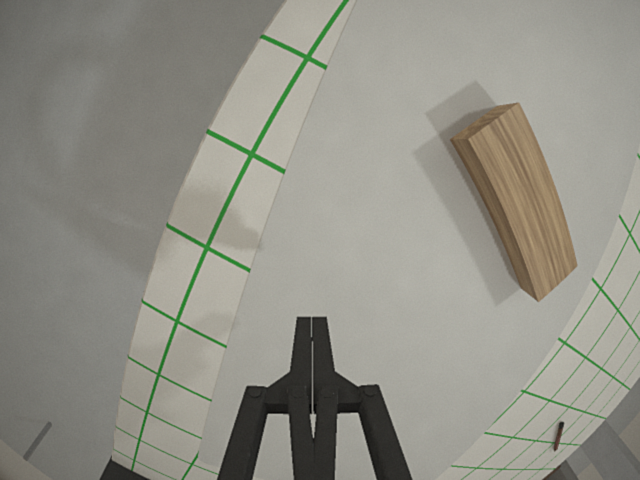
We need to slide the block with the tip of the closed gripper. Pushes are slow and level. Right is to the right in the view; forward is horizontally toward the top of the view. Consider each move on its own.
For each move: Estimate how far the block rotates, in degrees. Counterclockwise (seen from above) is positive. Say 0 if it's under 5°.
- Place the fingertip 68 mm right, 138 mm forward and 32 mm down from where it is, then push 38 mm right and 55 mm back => 0
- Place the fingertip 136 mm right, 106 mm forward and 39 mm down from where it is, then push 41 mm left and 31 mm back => 32
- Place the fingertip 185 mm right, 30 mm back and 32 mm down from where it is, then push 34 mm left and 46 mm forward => 0
